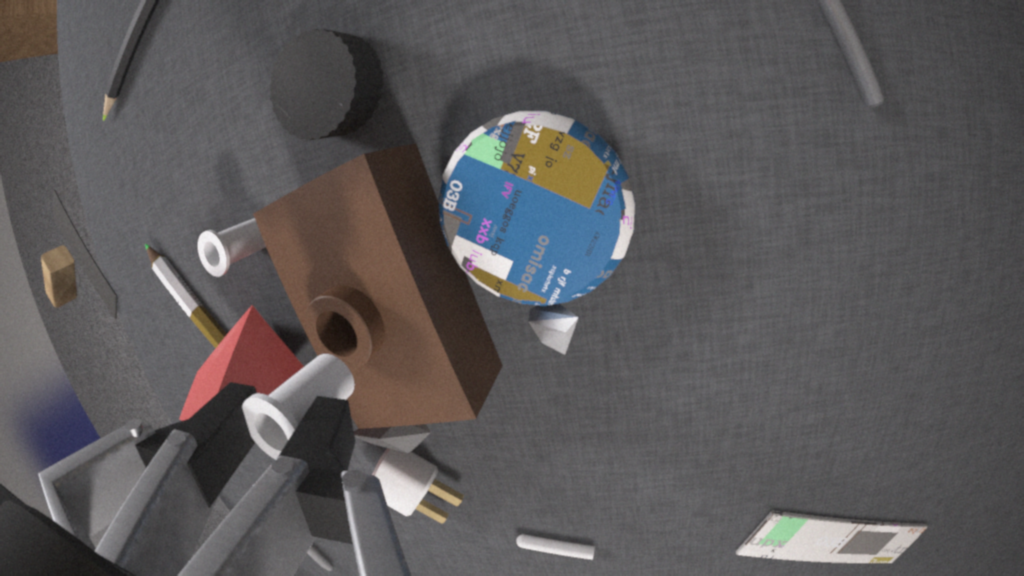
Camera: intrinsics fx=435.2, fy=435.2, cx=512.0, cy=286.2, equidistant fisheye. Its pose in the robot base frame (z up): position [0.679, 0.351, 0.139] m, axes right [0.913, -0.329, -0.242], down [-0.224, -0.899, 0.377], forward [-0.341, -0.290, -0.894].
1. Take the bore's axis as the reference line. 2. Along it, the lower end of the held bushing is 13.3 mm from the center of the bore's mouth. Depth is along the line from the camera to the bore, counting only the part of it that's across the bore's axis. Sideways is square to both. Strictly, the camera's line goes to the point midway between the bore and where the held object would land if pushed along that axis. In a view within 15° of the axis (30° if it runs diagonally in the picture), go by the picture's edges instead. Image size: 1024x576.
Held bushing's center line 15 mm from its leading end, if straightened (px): (303, 405)
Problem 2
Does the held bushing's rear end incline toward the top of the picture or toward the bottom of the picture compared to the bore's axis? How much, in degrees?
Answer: 2° up
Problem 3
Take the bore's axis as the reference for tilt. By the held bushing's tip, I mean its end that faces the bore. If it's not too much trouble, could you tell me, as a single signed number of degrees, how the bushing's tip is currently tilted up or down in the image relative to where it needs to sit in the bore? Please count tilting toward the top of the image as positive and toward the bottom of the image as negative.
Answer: -2°
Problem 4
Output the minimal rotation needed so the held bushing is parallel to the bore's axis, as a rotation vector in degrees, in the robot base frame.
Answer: [3, -1, 0]
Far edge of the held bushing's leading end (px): (321, 386)
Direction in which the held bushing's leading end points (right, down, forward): [0.24, -0.32, 0.92]
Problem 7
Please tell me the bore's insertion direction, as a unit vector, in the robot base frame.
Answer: [0.00, 0.00, -1.00]
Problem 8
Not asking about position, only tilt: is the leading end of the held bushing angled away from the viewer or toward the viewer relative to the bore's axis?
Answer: Away
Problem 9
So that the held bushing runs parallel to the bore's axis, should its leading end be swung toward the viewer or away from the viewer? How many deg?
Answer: 2° toward
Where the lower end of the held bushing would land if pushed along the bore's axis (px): (356, 354)
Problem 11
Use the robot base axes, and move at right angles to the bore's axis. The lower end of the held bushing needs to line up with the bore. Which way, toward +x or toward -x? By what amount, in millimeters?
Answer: 4.3 mm -x
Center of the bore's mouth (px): (336, 334)
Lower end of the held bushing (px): (333, 376)
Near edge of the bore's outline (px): (349, 321)
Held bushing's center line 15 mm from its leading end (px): (303, 402)
